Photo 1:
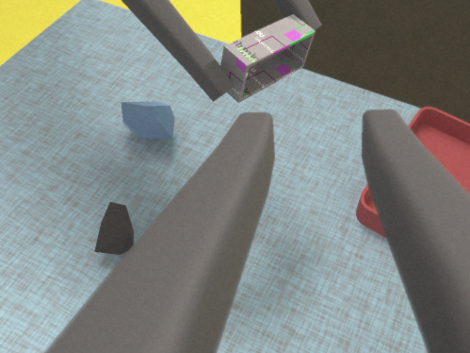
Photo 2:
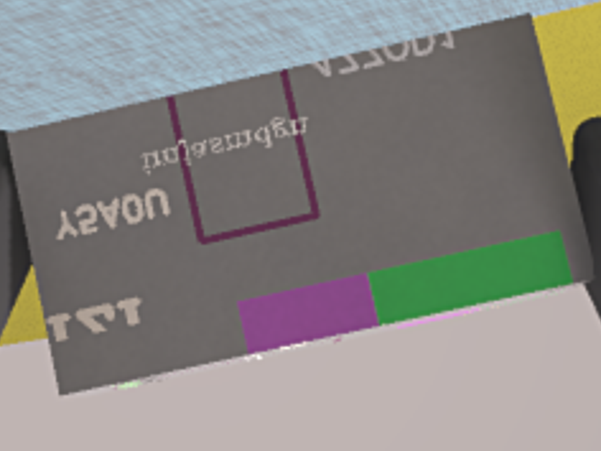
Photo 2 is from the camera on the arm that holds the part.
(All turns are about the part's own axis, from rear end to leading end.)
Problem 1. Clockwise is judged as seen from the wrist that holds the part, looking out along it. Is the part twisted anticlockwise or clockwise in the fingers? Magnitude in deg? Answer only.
Anticlockwise, 12 degrees
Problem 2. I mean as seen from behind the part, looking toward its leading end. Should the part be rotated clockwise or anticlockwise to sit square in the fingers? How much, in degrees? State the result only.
Clockwise, 12 degrees
